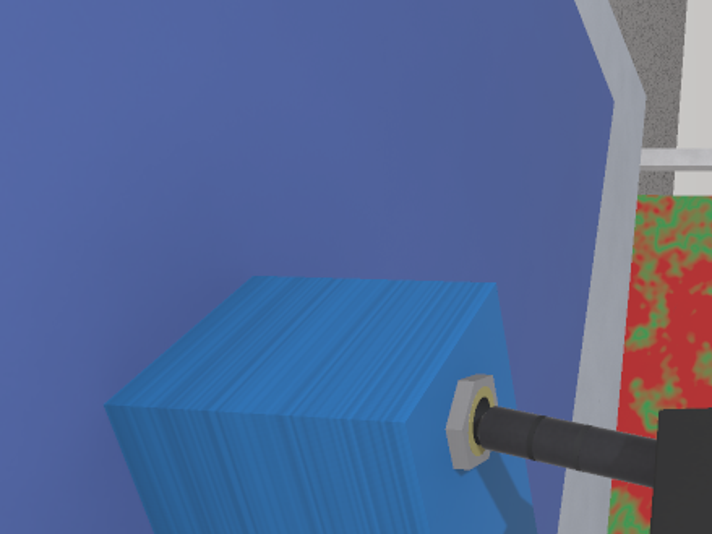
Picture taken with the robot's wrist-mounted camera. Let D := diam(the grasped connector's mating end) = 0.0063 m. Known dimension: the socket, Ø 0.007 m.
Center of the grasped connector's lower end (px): (486, 426)
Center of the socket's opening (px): (481, 420)
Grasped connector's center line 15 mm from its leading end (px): (573, 445)
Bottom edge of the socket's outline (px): (478, 445)
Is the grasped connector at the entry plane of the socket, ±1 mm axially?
Yes
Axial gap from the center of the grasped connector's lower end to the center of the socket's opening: 1 mm
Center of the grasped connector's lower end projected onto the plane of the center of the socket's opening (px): (482, 426)
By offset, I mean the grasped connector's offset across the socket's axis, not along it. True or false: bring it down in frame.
False
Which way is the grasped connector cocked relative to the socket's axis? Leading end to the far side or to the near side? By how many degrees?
Far side, 11 deg
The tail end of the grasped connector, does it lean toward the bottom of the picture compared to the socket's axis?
Yes
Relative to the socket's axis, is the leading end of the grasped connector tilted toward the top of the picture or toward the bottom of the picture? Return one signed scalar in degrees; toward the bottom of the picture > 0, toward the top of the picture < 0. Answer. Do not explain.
-7
